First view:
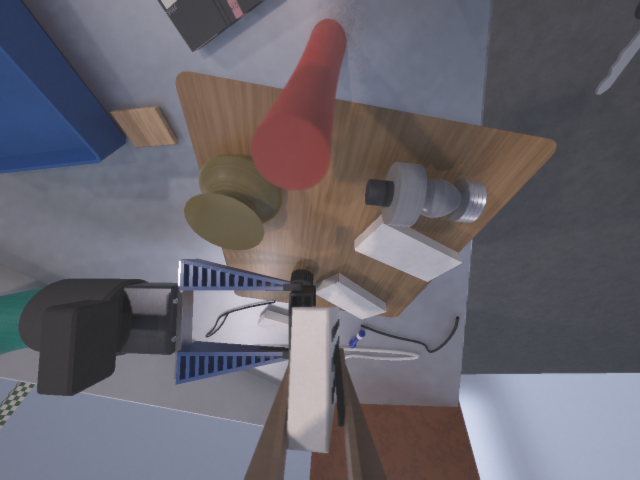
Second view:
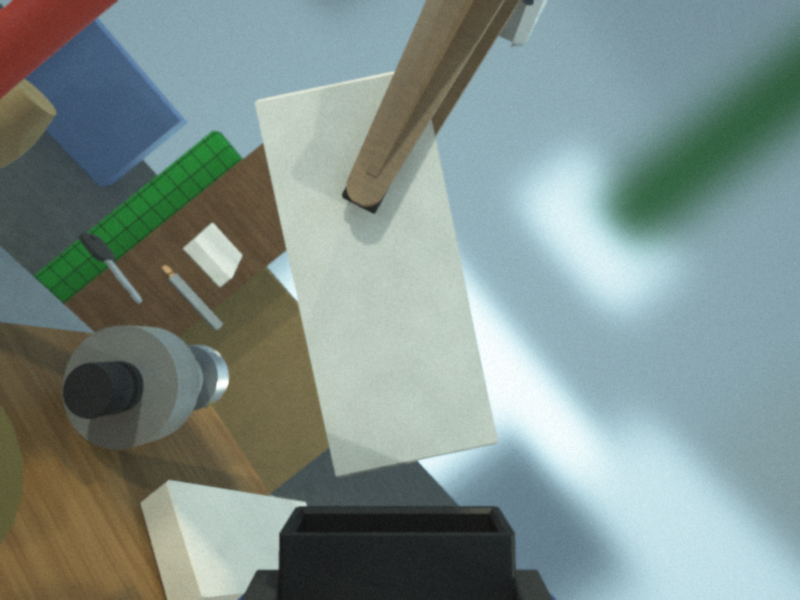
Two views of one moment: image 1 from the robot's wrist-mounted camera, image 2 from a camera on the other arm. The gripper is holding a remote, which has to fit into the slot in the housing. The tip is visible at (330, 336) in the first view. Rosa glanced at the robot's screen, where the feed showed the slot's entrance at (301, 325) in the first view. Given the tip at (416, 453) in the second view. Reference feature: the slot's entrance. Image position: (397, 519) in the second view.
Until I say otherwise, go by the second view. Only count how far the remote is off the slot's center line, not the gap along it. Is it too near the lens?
No
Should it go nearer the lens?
Yes
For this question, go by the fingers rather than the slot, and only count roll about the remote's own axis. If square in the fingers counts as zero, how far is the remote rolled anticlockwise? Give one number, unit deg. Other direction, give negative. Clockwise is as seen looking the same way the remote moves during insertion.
-1
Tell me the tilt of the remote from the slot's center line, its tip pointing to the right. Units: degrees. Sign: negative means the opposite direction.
12
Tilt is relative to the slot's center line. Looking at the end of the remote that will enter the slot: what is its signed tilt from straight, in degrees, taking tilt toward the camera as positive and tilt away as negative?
-7°
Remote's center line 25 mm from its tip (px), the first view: (327, 341)
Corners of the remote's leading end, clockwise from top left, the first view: (322, 307), (337, 307), (338, 367), (322, 366)
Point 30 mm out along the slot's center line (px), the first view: (297, 337)
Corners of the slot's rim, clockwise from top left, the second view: (305, 509), (488, 509), (500, 530), (293, 530)
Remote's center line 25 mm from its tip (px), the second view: (398, 369)
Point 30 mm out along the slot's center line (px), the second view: (397, 393)
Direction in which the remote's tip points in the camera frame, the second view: [0.21, 0.98, 0.03]
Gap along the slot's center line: 1.06 cm
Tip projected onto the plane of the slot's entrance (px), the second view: (416, 491)
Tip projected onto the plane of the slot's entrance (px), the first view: (329, 331)
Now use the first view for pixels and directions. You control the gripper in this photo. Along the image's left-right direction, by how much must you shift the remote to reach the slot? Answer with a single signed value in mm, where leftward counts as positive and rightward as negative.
+24.5 mm
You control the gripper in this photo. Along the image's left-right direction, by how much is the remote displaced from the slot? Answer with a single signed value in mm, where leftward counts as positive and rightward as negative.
-24.5 mm
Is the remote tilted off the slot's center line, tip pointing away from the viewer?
Yes
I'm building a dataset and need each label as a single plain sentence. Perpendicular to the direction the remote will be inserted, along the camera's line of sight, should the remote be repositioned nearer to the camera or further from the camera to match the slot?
It should be repositioned nearer to the camera.
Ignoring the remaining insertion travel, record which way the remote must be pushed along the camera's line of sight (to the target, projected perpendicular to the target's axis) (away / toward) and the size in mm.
Toward, 4.1 mm
